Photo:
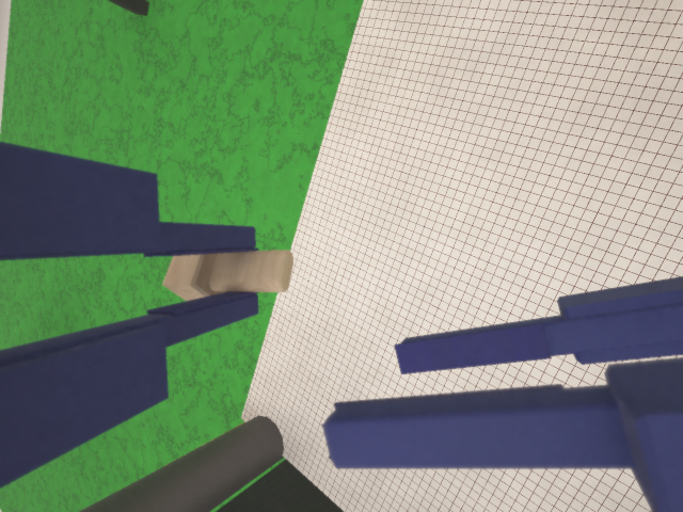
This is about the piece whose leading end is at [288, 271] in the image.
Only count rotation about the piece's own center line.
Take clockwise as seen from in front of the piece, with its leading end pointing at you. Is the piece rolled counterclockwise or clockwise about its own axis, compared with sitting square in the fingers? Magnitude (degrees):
clockwise, 32°

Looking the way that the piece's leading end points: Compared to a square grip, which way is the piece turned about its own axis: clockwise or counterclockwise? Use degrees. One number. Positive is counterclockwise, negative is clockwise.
+32

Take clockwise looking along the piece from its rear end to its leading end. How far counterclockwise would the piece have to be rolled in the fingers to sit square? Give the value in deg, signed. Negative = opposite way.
-32

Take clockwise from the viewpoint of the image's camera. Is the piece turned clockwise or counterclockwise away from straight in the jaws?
clockwise
